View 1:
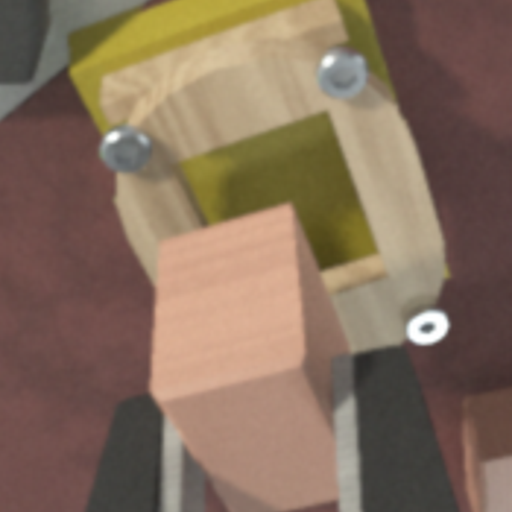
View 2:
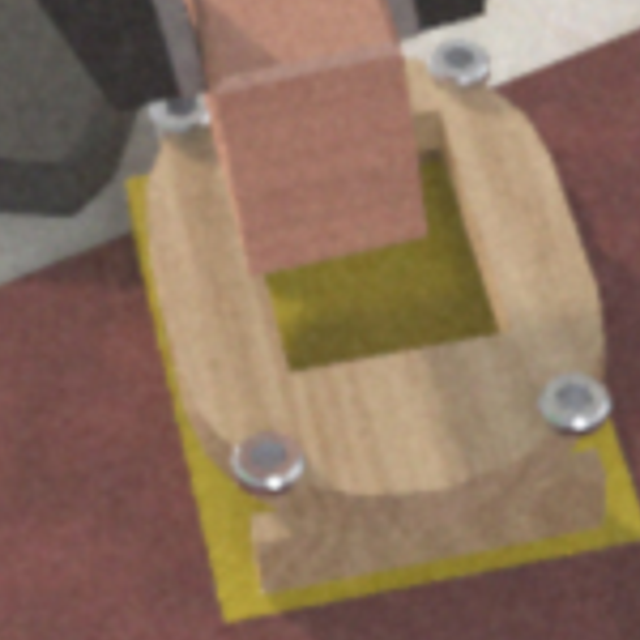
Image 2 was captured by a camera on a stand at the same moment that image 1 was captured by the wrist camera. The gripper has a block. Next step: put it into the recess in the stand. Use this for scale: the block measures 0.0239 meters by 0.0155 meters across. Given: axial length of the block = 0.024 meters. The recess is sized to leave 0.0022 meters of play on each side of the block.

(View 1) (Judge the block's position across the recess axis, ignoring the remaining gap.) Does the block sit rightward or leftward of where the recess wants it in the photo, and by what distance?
Leftward, 4.5 mm
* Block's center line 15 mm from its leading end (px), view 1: (264, 386)
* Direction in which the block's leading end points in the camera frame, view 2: [0.08, 0.71, 0.70]
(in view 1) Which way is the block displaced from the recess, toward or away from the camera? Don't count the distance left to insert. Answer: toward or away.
away
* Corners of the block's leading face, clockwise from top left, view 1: (169, 240), (285, 206), (341, 337), (236, 364)
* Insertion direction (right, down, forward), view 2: [0.01, 0.73, 0.69]
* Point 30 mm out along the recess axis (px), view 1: (319, 401)
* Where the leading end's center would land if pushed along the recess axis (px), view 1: (251, 235)
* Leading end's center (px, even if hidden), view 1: (259, 291)
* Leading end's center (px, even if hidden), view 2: (312, 164)
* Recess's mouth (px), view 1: (285, 224)
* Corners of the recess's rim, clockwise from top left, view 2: (230, 146), (439, 109), (512, 331), (289, 373)
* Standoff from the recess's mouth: 10.6 mm
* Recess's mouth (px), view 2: (367, 236)
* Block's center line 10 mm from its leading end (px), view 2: (299, 85)
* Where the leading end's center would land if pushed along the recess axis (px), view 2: (317, 245)
